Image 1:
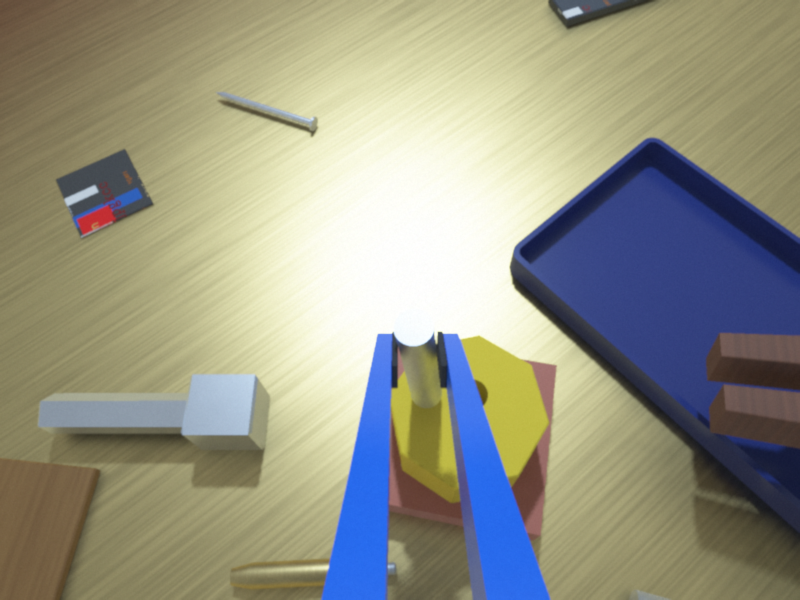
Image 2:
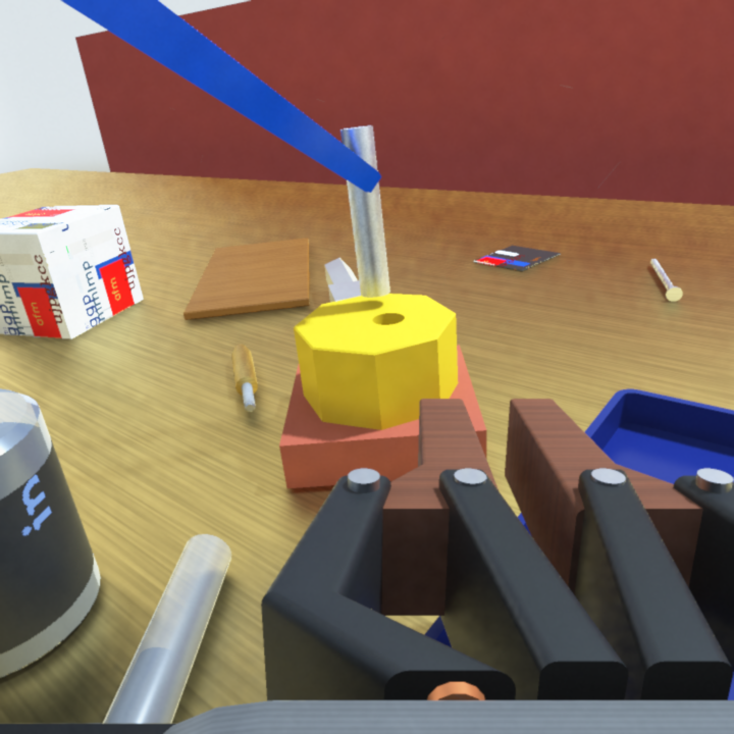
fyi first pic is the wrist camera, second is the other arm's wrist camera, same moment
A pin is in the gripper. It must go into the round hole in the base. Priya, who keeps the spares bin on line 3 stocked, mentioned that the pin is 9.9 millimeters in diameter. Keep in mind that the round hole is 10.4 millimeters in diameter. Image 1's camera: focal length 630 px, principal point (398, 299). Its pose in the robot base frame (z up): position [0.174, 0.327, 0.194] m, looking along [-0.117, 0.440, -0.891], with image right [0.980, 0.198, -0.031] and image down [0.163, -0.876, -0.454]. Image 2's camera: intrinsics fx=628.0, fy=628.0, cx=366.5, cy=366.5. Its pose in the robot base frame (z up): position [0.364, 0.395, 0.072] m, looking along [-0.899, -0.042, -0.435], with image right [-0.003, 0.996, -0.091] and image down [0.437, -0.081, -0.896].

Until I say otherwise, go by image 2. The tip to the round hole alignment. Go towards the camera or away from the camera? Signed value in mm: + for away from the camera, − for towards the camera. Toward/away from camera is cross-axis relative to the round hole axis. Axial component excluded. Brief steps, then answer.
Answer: Image 2: tip at (375, 293), round hole at (388, 318)
Image 1: tip at (426, 393), round hole at (471, 394)
Let g be the gap along the axis, d the offset away from image 2's camera, and s the offset to the right in image 2
s ≈ -3.5 mm
In image 2 it looks 8.9 mm out along the axis: 0.93 g + 0.37 d = 8.9
In image 1 it looks -14.0 mm across the axis (right is positive): -1.0 d - 0.08 s = -14.0
Solving: g = 3.9 mm, d = 14.3 mm
Final answer: -14.3

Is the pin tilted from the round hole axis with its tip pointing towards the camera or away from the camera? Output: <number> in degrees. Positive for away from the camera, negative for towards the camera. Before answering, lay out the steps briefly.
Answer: If it were straight, the pin would be seen about 71° from end-on
It's seen about 75° from end-on
Its rear end leans 75 - 71 = 4° away from the camera, so its tip points towards the camera
Final answer: -4

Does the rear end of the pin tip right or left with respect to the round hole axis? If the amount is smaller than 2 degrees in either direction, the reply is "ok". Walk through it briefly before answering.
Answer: Tip at (375, 293)
50 mm back along its center line: (357, 135)
If it were straight, that would be at (361, 135)
The difference has a component of 3.9 px left
At about 3.3 px/mm, that's 3.9 / 3.3 = 1.2 mm
Its rear end leans asin(1.2 / 50) = 1° that way, so its tip points right
Final answer: ok

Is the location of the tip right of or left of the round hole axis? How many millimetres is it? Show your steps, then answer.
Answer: Tip at (375, 293), round hole at (388, 318)
Gap along the axis ≈ 3.9 mm
Pushed straight in, it lands at (376, 304)
Its miss has a component of 10.6 px left
Scale that way ≈ 3.05 px/mm
Offset = 10.6 / 3.05 = 3.5 mm
Final answer: left, 3.5 mm
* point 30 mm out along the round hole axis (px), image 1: (479, 360)
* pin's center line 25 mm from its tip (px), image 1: (421, 365)
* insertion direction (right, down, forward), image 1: [0.03, 0.45, 0.89]
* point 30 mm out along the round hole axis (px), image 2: (380, 224)
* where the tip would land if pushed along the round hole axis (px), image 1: (426, 396)
